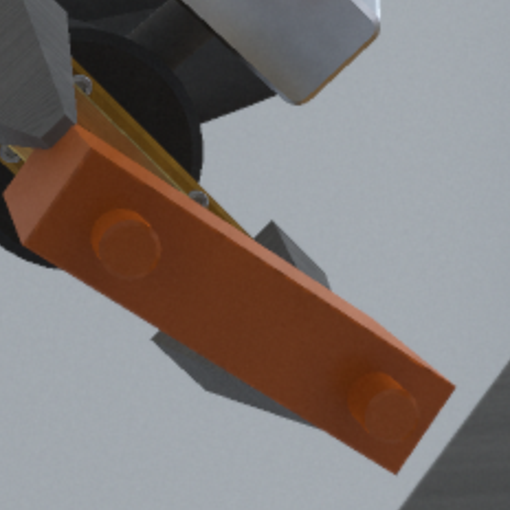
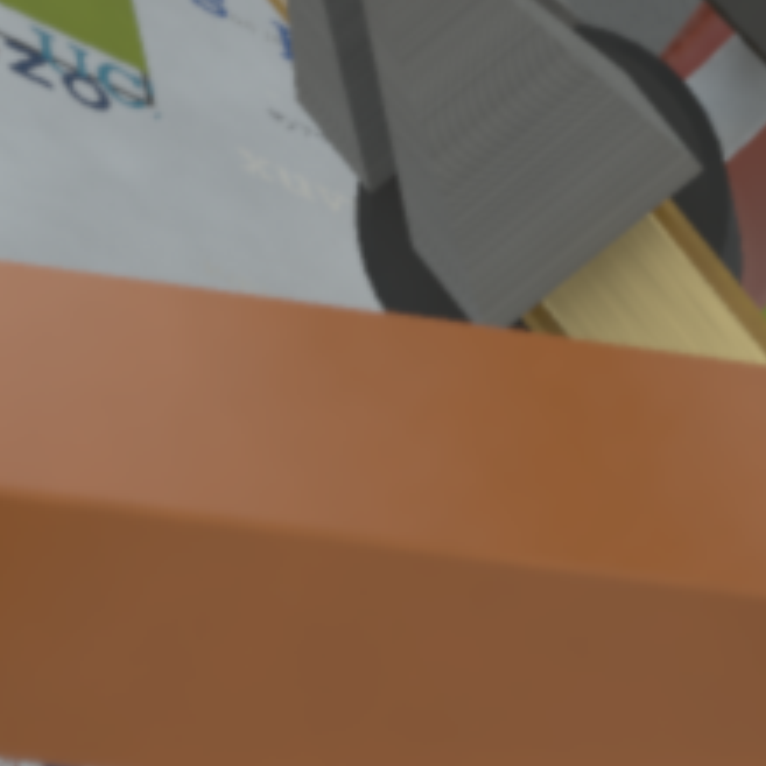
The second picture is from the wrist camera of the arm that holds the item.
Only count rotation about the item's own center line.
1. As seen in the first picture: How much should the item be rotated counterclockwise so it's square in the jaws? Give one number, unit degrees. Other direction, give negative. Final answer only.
-11
